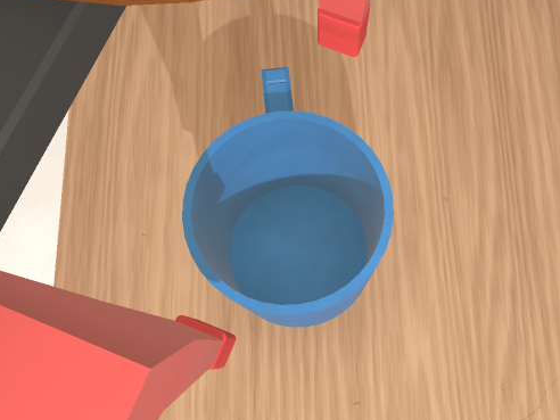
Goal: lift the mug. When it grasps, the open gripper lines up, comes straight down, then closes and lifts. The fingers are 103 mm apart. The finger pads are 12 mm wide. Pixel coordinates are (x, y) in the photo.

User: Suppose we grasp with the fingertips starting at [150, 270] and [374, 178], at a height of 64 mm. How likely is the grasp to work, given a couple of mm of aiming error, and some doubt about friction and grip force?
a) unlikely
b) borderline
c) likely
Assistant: b
